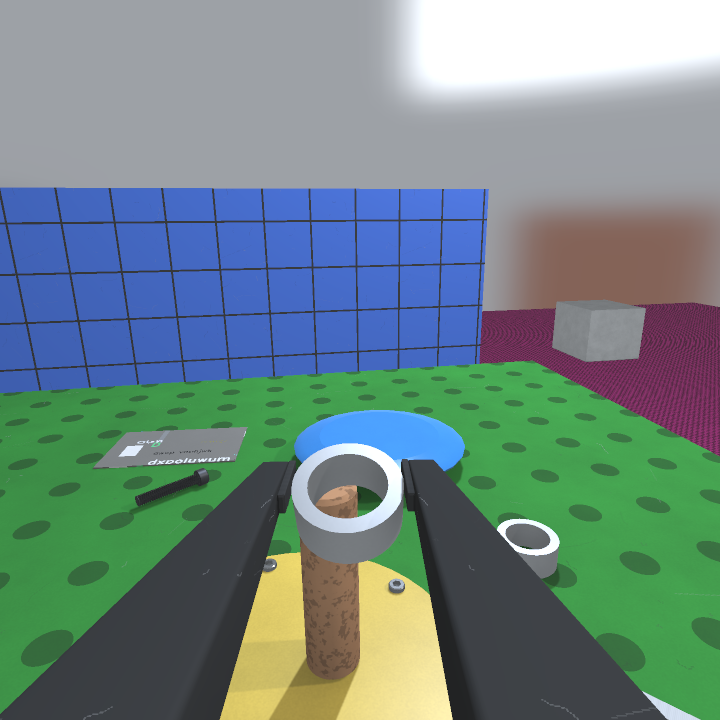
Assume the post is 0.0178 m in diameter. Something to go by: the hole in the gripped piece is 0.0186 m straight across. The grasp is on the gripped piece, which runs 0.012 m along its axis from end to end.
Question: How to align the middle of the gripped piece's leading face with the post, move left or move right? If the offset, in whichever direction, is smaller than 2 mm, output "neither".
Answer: left
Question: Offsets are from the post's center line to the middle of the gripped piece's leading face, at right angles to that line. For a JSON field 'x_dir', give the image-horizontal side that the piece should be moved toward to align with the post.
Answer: left
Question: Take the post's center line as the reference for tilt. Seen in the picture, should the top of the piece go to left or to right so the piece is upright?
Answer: right
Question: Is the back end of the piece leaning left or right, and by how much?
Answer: Left, 2°
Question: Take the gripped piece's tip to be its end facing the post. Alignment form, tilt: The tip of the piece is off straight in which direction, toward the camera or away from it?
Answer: The tip is off straight by 21° away from the camera.
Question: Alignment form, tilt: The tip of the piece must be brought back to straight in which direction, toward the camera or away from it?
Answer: The tip must be brought back 21° toward the camera.
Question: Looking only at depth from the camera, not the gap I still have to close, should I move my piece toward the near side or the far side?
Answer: Toward the far side.
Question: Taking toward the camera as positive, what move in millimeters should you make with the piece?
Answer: -25.2 mm
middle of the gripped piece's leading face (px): (349, 515)
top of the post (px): (327, 485)
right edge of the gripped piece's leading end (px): (402, 511)
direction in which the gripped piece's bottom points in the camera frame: [0.02, 0.80, 0.60]
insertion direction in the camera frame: [0.01, 0.96, 0.27]
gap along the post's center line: 5.8 mm
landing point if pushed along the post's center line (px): (350, 536)
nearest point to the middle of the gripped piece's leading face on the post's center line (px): (326, 468)
